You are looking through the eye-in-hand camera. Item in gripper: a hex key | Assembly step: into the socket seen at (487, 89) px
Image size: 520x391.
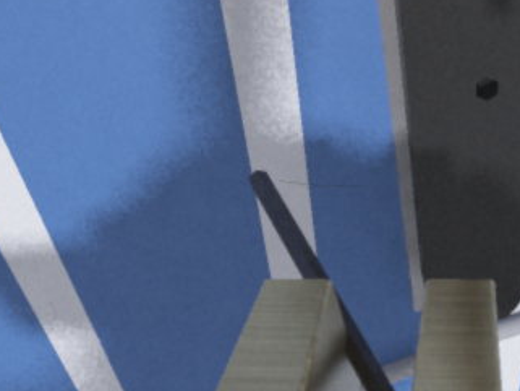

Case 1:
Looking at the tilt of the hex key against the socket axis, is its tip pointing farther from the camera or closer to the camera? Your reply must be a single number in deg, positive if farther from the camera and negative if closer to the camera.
-1
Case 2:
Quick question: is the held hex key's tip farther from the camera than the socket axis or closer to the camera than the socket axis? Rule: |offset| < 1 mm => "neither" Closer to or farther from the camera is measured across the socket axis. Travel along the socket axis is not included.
farther
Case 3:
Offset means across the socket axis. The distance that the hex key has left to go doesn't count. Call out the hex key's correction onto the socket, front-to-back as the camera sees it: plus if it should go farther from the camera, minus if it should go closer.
-9 mm
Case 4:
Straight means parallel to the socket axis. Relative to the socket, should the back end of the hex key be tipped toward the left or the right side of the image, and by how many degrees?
Toward the left side, 18 degrees
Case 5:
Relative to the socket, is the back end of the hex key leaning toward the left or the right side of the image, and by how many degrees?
Toward the right side, 18 degrees
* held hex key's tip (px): (258, 178)
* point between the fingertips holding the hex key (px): (390, 335)
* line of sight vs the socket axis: 34 degrees
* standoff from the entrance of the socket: 4 mm
